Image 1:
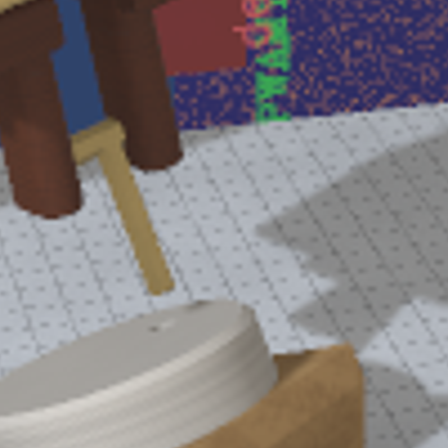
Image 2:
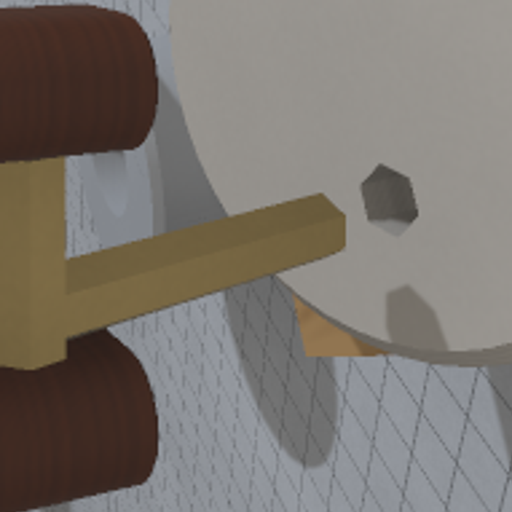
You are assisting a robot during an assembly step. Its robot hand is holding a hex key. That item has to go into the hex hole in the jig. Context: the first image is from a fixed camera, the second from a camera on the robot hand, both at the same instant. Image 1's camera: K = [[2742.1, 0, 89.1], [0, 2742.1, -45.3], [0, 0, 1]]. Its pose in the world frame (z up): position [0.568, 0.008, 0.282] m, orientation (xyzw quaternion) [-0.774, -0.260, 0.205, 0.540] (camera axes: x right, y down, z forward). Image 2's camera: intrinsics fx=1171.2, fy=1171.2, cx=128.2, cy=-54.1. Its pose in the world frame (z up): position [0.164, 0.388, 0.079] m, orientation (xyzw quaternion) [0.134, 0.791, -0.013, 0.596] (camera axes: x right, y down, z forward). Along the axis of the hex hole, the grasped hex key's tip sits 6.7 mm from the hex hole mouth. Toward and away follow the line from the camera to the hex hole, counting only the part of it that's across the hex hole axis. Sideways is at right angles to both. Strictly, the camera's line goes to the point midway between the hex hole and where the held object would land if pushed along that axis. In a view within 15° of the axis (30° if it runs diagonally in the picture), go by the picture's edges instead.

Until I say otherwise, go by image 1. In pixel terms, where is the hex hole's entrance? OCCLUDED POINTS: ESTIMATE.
[163, 325]

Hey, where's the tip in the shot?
[163, 291]

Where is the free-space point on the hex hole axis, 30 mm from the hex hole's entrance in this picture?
[111, 186]

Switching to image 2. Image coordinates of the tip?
[324, 225]

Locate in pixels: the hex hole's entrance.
[388, 200]

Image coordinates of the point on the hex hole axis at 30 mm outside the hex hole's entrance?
[146, 269]

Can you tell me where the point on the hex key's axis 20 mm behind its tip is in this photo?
[161, 272]

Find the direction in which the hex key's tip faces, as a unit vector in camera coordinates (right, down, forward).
[0.76, -0.03, 0.65]

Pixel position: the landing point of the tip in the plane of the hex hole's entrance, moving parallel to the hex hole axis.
[370, 211]

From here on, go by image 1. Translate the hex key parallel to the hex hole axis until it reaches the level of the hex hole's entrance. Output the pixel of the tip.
[175, 322]

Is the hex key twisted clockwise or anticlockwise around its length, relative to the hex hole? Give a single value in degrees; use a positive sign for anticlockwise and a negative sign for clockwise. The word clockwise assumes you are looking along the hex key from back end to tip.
-17

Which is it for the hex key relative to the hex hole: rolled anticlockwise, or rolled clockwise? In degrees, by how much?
17° clockwise

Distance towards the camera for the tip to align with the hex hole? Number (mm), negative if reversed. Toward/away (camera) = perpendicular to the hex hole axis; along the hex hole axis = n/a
-1.1

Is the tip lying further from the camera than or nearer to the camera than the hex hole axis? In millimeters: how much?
1.1 mm nearer

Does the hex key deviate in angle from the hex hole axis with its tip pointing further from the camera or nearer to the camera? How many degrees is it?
0°

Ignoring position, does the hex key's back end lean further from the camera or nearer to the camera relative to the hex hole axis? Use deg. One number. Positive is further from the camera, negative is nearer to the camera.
0

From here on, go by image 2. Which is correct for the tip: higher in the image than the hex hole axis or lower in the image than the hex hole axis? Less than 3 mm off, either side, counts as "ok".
ok
